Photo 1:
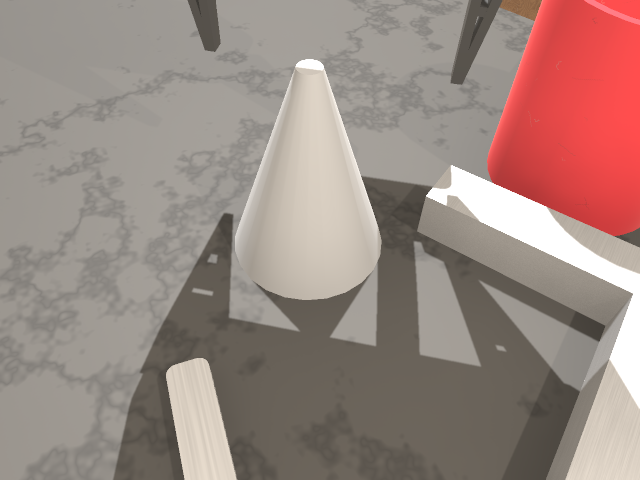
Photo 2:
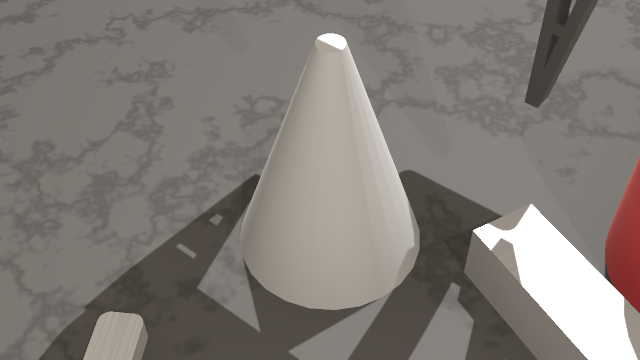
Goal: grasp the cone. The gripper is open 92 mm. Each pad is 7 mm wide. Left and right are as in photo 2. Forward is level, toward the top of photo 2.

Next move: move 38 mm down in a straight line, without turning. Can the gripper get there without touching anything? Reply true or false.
true
